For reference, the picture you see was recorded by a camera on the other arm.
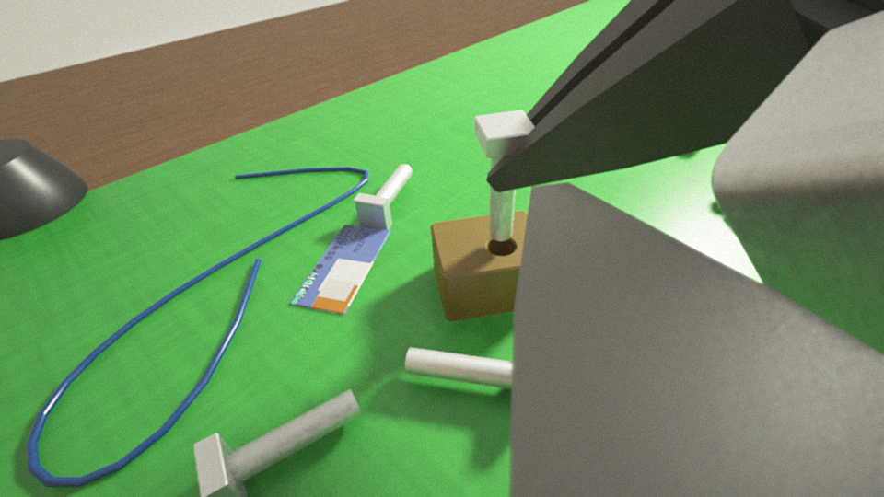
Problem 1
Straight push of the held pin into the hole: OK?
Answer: Yes. It's lined up and straight, so slide it straight in.
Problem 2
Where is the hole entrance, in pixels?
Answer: [501, 245]
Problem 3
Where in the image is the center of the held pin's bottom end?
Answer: [500, 233]
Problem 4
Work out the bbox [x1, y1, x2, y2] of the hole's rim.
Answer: [487, 236, 515, 255]
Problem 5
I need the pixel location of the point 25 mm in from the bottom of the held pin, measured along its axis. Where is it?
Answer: [502, 185]
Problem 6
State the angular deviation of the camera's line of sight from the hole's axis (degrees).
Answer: 49
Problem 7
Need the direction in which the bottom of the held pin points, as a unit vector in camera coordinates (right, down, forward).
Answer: [0.06, 0.74, 0.67]
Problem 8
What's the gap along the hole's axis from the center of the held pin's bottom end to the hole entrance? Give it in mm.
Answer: 7 mm
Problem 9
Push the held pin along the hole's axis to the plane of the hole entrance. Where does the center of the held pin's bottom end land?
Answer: [499, 244]
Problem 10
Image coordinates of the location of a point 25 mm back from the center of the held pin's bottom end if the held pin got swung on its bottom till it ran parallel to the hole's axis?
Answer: [503, 185]
